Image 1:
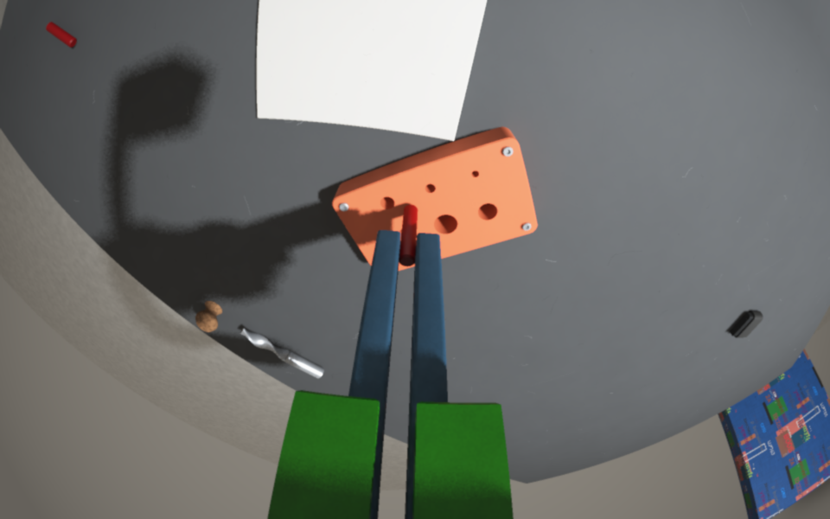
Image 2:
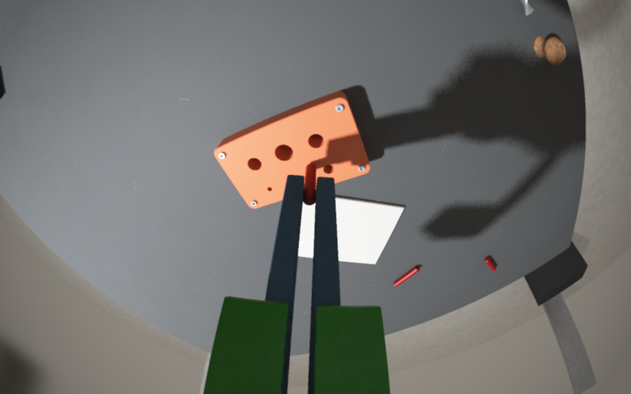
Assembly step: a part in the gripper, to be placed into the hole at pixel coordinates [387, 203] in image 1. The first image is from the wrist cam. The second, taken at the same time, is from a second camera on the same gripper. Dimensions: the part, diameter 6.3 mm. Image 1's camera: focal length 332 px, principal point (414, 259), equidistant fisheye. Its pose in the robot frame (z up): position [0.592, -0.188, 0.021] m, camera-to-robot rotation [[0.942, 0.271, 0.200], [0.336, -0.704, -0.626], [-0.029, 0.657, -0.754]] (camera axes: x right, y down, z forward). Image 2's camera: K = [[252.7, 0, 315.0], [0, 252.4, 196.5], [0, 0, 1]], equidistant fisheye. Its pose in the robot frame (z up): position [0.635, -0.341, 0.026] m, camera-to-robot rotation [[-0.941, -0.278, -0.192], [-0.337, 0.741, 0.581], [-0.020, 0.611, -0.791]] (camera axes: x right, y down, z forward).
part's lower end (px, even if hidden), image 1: (410, 209)
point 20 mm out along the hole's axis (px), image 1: (382, 229)
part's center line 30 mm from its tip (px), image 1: (407, 254)
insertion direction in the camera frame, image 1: [0.03, -0.66, 0.75]
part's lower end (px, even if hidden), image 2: (311, 167)
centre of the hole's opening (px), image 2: (328, 169)
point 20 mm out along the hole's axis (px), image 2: (329, 188)
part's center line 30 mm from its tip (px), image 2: (309, 196)
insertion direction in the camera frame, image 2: [0.02, -0.61, 0.79]
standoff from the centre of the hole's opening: 1.7 mm
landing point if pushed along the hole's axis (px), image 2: (311, 166)
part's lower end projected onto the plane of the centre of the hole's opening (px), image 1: (411, 207)
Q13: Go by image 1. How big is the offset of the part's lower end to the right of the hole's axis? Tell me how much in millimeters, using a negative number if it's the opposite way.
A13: 10.7
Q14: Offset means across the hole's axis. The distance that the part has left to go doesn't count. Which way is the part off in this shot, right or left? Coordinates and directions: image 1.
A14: It's off to the right.
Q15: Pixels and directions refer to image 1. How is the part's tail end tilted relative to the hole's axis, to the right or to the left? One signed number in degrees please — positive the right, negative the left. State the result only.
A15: 0
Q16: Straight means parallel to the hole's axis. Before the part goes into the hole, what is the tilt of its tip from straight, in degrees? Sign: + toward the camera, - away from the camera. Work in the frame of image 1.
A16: +2°
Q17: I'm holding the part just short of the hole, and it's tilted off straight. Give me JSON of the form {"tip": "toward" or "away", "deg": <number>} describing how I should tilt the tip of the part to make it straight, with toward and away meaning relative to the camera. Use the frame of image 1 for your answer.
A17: {"tip": "away", "deg": 2}
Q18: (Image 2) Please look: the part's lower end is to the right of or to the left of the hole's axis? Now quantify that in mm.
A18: left, 10.5 mm
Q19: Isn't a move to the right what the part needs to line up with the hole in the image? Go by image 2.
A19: Yes
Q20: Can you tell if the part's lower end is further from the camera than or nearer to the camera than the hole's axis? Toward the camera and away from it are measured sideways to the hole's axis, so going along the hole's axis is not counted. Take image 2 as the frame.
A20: nearer
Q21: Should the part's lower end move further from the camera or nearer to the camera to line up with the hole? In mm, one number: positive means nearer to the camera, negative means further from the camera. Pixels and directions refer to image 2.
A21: -2.2
